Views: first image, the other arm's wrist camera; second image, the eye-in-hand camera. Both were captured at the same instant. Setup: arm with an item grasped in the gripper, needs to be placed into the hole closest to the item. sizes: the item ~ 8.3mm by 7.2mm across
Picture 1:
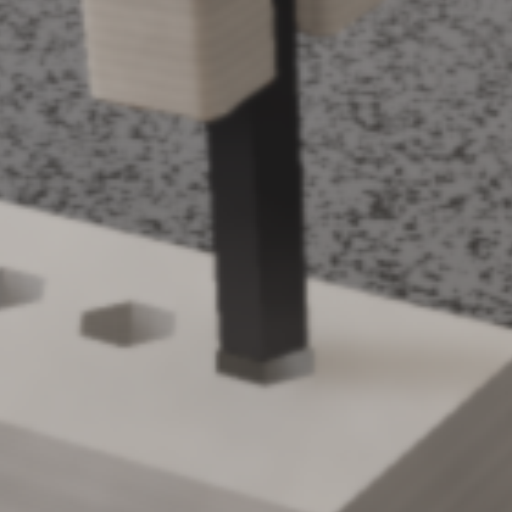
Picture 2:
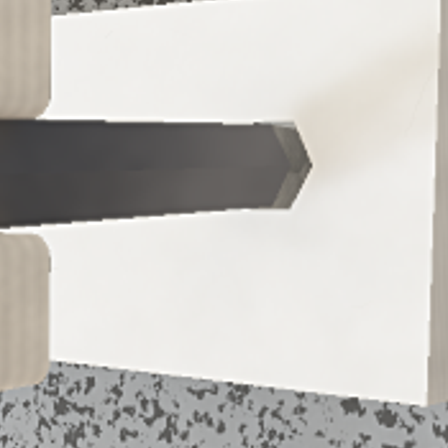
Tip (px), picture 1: (264, 339)
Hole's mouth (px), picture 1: (265, 360)
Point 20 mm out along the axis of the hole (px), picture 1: (265, 129)
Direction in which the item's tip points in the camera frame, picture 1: [0.04, 0.86, 0.51]
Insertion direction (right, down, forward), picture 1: [0.00, 0.90, 0.44]
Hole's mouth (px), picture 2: (271, 165)
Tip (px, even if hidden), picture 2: (256, 165)
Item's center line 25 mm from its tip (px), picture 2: (10, 172)
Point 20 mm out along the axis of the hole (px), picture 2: (92, 145)
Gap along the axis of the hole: 1.9 mm
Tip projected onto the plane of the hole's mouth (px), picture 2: (271, 166)
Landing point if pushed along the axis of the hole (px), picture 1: (264, 361)
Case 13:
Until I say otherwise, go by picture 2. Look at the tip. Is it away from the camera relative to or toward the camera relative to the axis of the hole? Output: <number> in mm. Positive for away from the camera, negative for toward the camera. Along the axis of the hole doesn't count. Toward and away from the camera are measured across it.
0.0
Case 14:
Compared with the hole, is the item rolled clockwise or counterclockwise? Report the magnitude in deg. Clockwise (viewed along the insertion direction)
0 degrees
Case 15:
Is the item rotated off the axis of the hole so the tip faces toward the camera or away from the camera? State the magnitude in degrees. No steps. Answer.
Away, 1 degree
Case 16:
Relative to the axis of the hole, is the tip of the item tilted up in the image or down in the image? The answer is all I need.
Up
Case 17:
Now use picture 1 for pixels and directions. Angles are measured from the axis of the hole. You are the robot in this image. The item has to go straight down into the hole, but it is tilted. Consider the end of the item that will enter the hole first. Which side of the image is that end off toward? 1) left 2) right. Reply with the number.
2
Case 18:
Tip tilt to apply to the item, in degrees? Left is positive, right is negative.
+3°
